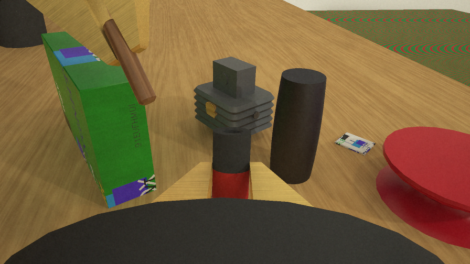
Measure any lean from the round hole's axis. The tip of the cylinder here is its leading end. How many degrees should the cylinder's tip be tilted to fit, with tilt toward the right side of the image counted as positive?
-25°
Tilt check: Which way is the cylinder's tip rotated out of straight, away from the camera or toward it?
The tip is rotated 17° toward the camera.
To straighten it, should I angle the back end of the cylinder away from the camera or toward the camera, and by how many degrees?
Toward the camera, 17 degrees
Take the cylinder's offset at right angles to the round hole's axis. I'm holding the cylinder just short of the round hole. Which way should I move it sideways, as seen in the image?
Right.
